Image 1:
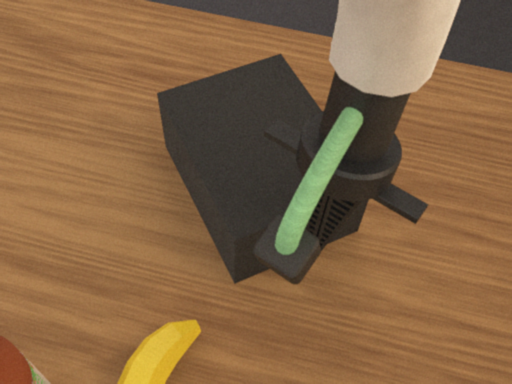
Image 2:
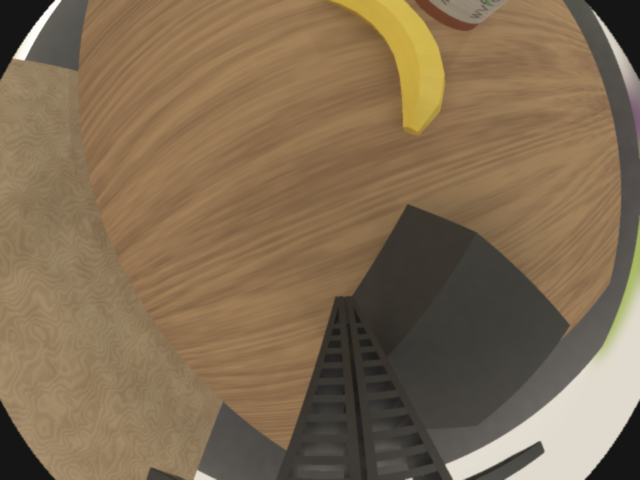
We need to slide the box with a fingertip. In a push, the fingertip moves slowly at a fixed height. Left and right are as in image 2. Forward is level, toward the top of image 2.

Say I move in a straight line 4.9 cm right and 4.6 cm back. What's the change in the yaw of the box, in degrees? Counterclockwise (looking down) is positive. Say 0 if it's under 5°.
14

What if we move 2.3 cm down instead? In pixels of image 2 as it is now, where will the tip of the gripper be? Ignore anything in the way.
[341, 283]

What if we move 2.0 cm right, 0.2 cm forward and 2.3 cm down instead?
[372, 280]

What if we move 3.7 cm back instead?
[340, 350]
